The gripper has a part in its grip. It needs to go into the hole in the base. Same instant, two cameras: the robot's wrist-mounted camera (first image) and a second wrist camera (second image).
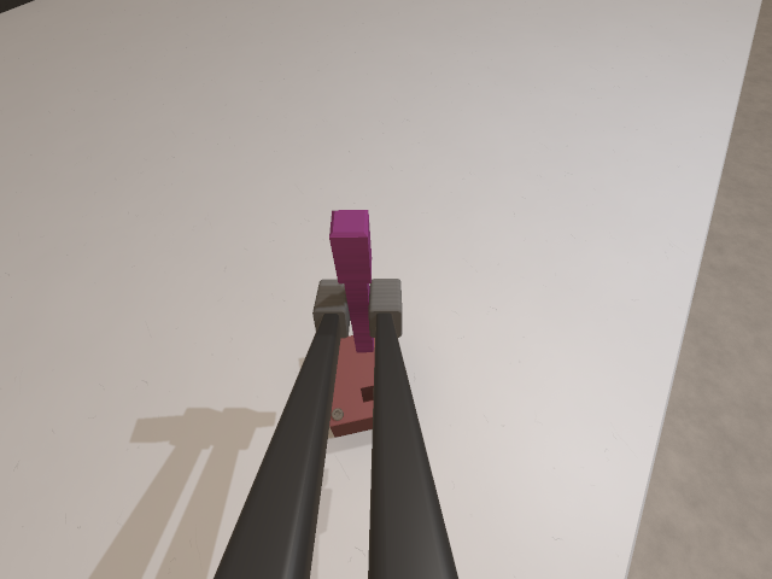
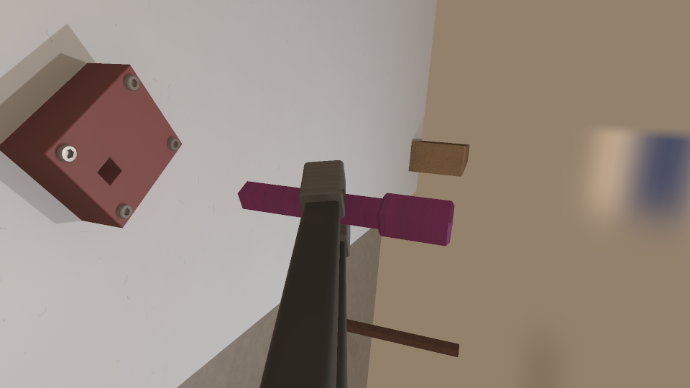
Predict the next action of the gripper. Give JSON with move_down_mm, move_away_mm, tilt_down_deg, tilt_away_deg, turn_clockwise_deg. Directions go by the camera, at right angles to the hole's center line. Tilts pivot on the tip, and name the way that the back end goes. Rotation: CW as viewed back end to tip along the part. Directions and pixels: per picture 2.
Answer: {"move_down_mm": -1.9, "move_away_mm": -0.4, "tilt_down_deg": 0, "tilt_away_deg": 0, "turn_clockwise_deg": -13}

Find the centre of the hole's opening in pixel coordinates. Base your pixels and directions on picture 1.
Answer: (369, 393)

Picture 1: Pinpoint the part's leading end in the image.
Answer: (365, 344)

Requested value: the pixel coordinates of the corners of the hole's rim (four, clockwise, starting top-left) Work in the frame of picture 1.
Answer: (360, 388), (374, 385), (377, 399), (363, 402)

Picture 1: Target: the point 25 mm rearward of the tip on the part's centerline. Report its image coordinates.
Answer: (361, 315)

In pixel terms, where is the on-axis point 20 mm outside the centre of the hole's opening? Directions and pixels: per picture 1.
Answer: (367, 380)

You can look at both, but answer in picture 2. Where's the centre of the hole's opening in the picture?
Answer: (110, 171)

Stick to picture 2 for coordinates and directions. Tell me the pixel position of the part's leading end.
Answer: (244, 194)

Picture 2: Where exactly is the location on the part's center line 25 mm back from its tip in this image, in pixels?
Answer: (306, 203)

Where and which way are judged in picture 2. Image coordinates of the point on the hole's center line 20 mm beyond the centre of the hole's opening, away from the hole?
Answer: (148, 176)

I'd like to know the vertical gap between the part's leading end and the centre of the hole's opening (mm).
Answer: 65.1

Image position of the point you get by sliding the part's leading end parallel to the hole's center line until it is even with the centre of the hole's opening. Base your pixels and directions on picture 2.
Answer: (110, 176)

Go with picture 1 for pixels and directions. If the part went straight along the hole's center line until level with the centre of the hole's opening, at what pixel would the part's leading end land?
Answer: (371, 395)

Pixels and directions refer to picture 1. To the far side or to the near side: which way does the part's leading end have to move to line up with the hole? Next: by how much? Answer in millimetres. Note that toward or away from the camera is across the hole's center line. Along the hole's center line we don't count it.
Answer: 1.3 mm to the far side

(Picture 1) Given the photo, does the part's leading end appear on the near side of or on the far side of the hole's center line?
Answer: Near side
